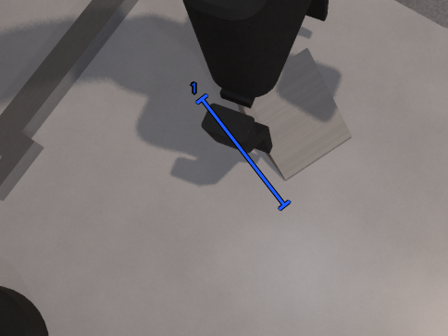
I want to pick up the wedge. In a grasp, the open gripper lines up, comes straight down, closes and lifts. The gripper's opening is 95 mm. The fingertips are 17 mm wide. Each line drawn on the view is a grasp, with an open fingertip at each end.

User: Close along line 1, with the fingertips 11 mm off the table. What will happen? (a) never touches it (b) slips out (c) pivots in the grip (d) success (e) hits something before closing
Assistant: a
